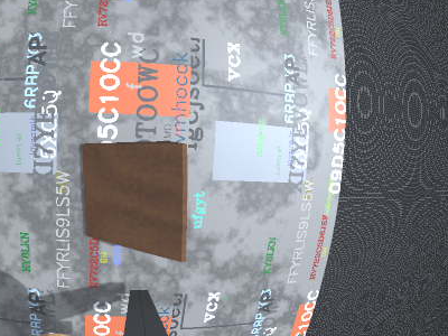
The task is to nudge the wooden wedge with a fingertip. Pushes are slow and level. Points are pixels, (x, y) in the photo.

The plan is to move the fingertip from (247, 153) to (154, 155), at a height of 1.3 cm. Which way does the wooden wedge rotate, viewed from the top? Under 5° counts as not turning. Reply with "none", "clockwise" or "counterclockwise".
counterclockwise
